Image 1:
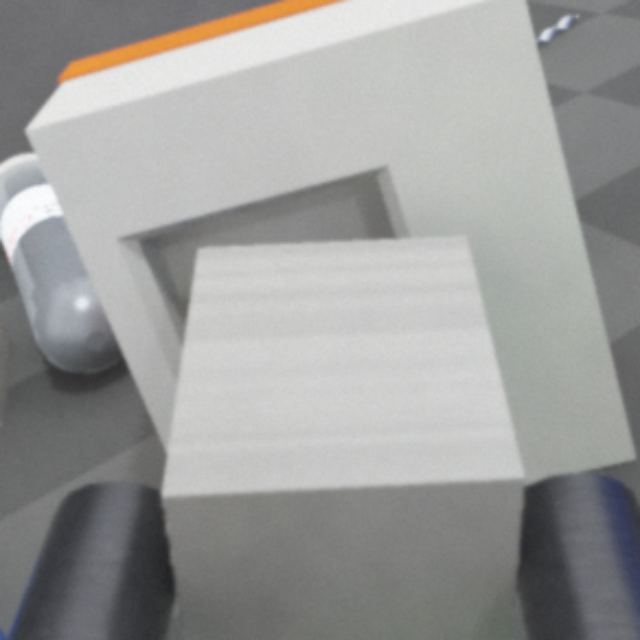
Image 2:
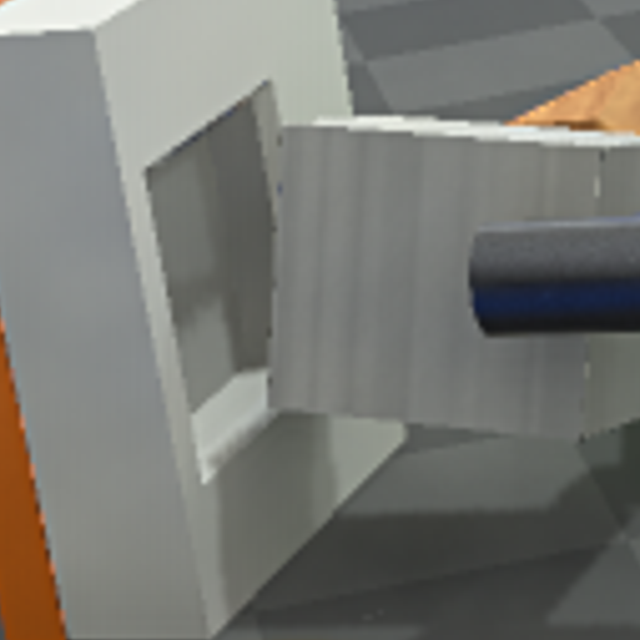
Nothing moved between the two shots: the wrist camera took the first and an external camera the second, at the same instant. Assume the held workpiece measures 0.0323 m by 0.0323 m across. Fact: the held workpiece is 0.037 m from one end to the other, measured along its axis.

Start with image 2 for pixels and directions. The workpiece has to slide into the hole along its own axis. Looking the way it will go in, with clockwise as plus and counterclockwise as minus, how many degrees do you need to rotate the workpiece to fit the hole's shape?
-15°
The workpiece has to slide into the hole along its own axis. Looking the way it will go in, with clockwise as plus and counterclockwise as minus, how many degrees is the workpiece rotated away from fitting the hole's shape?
+15°
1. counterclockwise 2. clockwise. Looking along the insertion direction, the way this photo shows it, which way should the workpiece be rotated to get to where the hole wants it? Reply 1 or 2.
1
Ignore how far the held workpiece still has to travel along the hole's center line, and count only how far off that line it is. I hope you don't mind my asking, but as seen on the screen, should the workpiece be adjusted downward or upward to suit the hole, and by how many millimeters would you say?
Downward, 1.8 mm
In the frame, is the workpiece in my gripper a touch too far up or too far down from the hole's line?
up
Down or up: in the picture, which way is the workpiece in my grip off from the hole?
up
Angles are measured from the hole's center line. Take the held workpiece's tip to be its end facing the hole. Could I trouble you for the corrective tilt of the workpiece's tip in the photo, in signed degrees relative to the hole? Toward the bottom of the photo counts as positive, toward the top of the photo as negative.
+7°
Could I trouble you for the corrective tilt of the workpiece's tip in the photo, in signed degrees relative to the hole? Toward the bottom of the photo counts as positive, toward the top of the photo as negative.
+7°
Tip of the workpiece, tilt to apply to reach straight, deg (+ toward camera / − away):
-3°
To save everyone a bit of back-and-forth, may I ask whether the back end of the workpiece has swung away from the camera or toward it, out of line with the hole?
Away
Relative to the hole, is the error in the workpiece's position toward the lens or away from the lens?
Away from the lens
